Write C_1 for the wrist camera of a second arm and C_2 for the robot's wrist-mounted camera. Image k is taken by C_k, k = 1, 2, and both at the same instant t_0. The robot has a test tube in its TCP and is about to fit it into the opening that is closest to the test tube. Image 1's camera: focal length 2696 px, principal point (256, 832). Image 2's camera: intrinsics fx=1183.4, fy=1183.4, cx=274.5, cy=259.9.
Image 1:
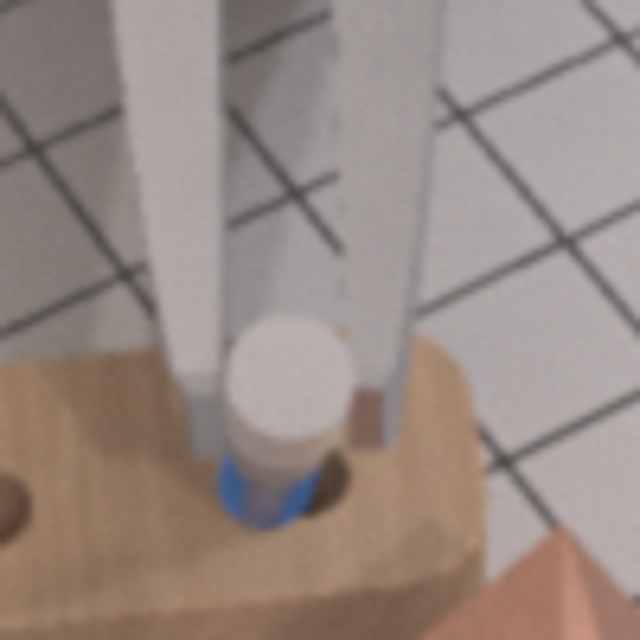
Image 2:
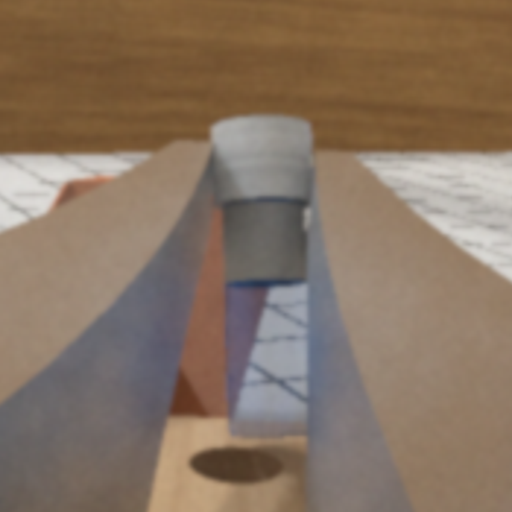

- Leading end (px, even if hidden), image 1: (264, 487)
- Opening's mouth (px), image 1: (300, 477)
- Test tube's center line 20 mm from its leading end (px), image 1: (277, 433)
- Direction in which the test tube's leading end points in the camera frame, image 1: [-0.06, 0.15, 0.99]
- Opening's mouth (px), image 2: (236, 464)
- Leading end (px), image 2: (271, 436)
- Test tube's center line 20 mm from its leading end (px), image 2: (265, 272)
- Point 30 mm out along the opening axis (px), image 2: (252, 218)
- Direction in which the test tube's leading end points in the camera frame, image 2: [0.03, 0.99, -0.13]
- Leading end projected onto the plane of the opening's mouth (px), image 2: (269, 457)
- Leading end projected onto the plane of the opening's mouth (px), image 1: (265, 501)
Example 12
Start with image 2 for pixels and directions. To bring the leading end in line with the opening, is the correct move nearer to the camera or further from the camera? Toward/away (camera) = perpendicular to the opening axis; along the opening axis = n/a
Nearer
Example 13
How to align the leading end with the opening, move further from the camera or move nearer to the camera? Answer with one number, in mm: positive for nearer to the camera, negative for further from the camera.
3
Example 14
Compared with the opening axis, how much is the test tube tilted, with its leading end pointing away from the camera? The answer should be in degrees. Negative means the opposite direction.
-20
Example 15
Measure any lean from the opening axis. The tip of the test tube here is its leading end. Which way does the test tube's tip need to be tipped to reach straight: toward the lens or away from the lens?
Away from the lens, by 20°.
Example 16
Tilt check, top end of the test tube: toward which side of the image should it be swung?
Right
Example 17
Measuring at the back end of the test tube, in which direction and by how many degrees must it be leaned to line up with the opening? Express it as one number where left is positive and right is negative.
-6°
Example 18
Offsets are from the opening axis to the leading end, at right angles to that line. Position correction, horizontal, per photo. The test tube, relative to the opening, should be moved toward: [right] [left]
Left
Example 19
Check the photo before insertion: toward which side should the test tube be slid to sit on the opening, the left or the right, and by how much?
The left, 4 mm
